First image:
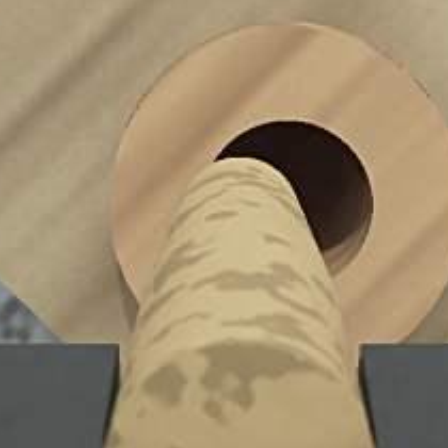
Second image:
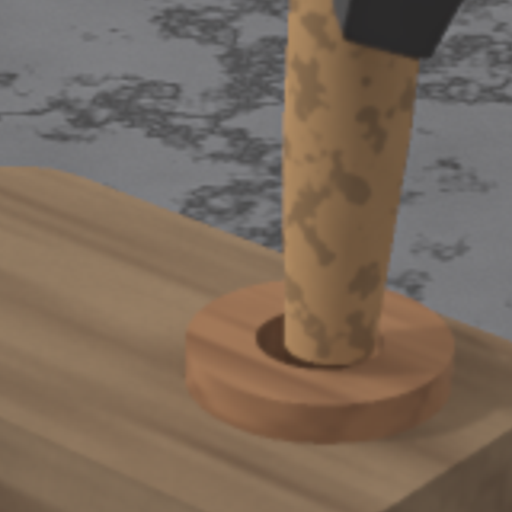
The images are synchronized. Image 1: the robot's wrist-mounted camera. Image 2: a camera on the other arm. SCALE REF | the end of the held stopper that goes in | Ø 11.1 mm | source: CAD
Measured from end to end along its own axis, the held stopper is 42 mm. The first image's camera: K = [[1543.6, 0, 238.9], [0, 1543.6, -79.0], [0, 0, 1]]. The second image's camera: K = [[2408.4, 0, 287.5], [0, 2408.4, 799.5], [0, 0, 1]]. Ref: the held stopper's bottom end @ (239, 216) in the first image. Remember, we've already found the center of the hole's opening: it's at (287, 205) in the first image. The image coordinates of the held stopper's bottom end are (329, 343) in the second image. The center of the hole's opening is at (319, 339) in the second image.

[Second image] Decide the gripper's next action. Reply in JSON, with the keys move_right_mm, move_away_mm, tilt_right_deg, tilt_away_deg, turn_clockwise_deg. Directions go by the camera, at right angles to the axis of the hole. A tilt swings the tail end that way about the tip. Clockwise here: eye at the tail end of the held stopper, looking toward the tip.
{"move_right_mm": -0.9, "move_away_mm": 3.3, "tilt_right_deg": -2, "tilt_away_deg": 0, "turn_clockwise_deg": 0}
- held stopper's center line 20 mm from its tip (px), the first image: (239, 311)
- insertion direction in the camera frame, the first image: [0.00, -0.04, 1.00]
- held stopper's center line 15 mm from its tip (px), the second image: (342, 189)
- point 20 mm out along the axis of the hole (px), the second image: (327, 133)
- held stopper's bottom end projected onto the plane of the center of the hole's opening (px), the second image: (329, 356)
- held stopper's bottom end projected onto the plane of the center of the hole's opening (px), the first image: (239, 212)
